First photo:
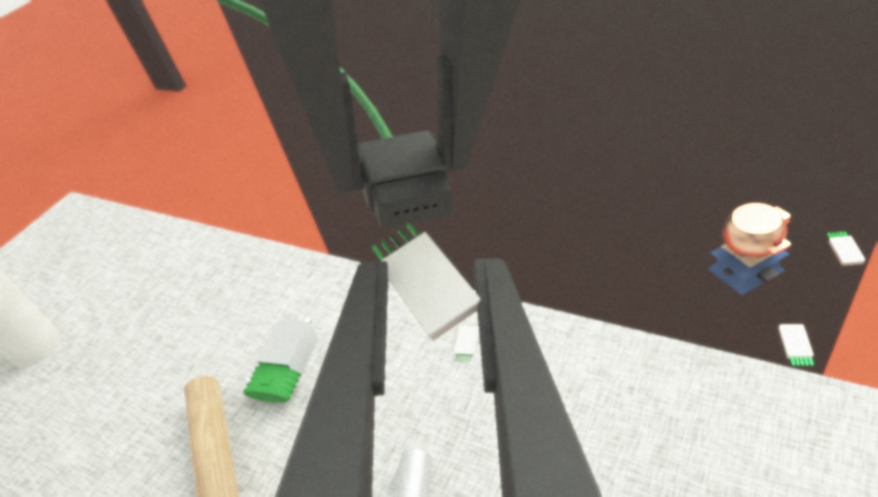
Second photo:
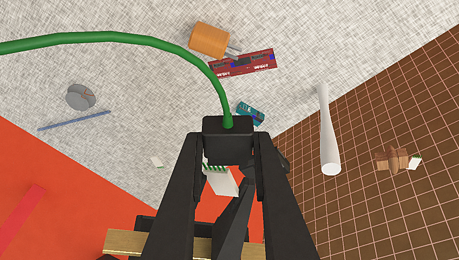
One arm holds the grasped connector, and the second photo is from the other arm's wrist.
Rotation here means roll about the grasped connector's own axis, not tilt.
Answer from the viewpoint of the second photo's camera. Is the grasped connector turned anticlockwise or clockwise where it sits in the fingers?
clockwise

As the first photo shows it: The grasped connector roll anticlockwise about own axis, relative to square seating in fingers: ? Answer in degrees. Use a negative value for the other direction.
15

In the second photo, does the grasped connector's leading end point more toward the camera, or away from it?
toward
